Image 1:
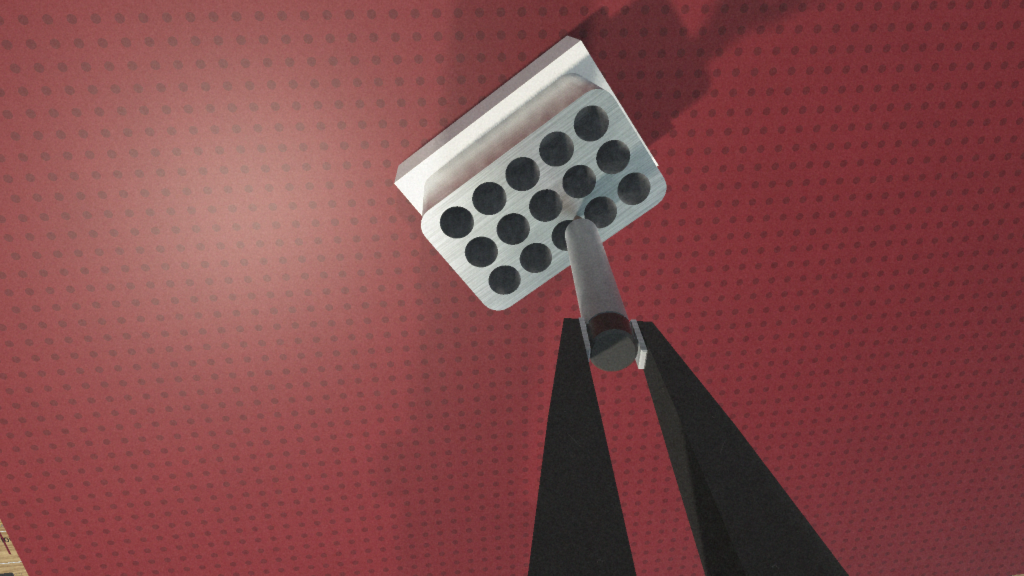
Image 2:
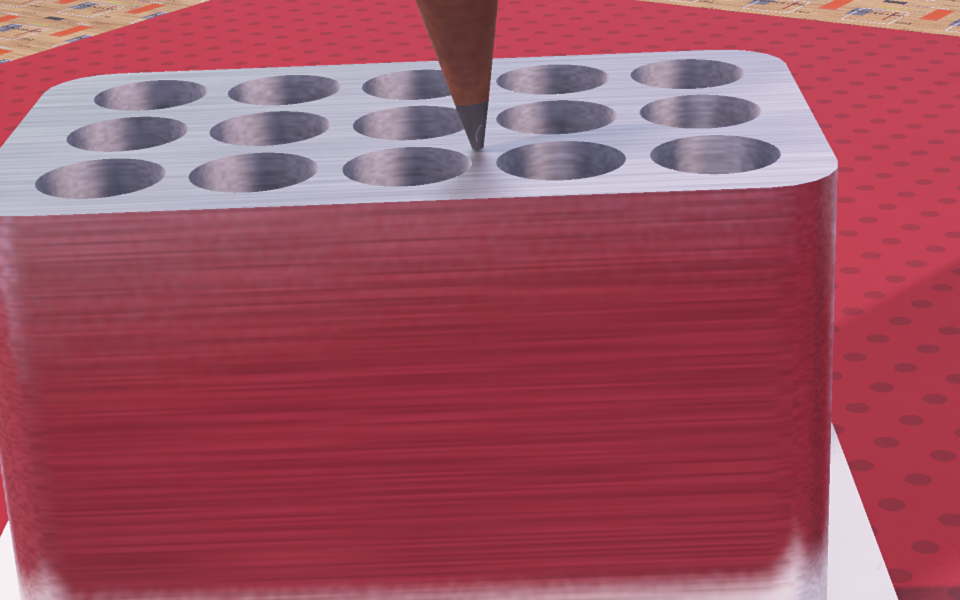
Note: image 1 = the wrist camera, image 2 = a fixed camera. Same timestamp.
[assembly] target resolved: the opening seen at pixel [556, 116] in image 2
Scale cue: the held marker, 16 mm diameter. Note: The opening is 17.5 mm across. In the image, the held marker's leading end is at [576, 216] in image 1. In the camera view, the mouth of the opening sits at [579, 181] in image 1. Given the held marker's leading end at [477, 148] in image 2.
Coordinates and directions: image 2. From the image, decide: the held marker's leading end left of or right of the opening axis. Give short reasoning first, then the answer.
Leading end at [477, 148], opening at [556, 116]
Gap along the axis ≈ 0.2 mm
Pushed straight in, it lands at [477, 149]
Its miss has a component of 79.7 px left
Scale that way ≈ 7.11 px/mm
Offset = 79.7 / 7.11 = 11.2 mm
Answer: Left
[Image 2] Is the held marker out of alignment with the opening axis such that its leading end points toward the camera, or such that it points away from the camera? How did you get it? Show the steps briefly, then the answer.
If it were straight, the held marker would be seen about 73° from end-on
It's seen about 77° from end-on
Its rear end leans 77 - 73 = 4° away from the camera, so its leading end points toward the camera
Answer: Toward
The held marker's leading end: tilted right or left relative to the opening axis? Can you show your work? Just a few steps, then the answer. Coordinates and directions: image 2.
Leading end at [477, 148]
10 mm back along its center line: [468, 76]
If it were straight, that would be at [474, 77]
The difference has a component of 6.4 px left
At about 7.37 px/mm, that's 6.4 / 7.37 = 0.9 mm
Its rear end leans asin(0.9 / 10) = 5° that way, so its leading end points right
Answer: Right
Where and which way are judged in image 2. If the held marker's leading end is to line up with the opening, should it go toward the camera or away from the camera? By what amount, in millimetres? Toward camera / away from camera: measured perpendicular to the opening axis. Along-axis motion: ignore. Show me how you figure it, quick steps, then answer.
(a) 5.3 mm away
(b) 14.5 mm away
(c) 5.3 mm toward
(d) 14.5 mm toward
Image 2: leading end at [477, 148], opening at [556, 116]
Image 1: leading end at [576, 216], opening at [579, 181]
Let g be the gap along the axis, d the offset away from image 2's camera, and s the offset to the right in image 2
s ≈ -11.2 mm
In image 2 it looks -3.9 mm out along the axis: 0.96 g + 0.28 d + 0.01 s = -3.9
In image 1 it looks 13.5 mm out along the axis: 0.34 g - 0.94 d + 0.02 s = 13.5
Solving: g = 0.3 mm, d = -14.5 mm
Answer: b
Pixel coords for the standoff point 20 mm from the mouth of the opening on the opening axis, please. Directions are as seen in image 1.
[587, 193]
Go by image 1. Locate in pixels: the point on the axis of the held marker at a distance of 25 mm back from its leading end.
[581, 233]
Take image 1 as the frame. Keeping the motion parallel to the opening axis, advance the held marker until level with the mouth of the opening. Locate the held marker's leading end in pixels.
[576, 216]
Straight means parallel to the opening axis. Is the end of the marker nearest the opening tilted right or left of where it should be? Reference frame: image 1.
right
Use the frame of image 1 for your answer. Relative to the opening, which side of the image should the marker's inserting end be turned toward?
Left
